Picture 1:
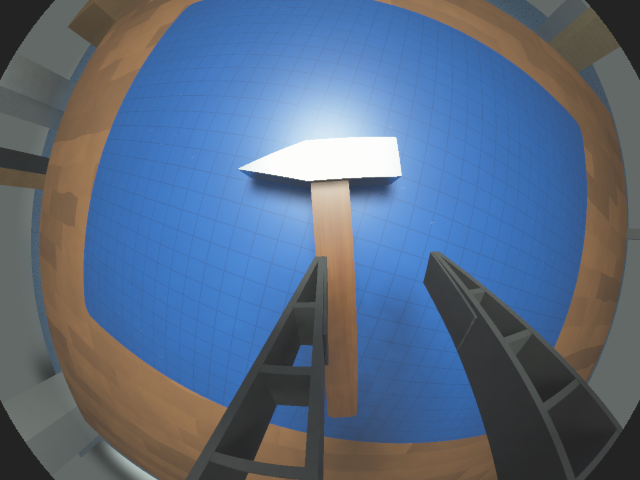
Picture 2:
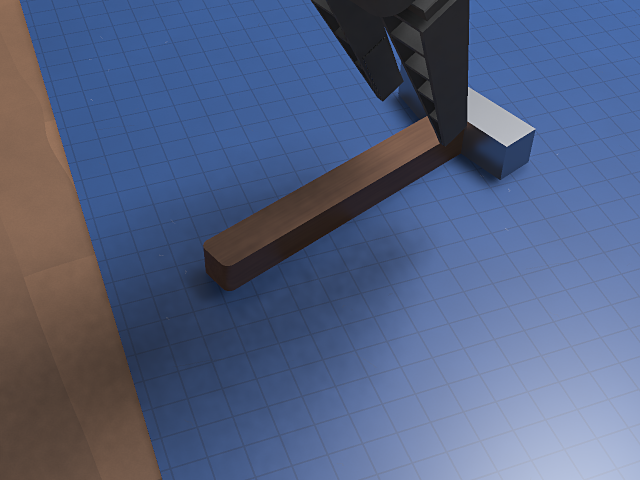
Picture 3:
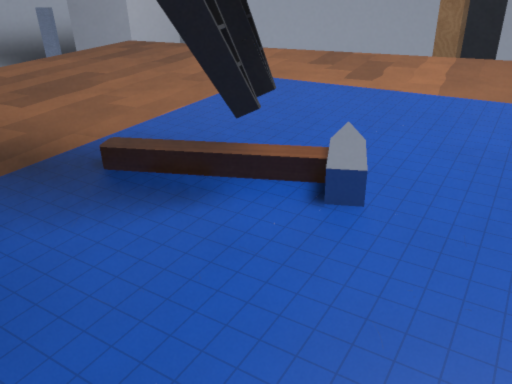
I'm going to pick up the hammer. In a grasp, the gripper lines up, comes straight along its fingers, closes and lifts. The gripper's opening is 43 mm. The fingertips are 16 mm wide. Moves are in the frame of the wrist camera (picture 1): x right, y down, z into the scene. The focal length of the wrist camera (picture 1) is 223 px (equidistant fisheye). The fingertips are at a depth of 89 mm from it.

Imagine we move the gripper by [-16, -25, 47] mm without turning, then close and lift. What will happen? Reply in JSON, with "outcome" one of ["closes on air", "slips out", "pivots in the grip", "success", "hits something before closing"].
{"outcome": "success"}
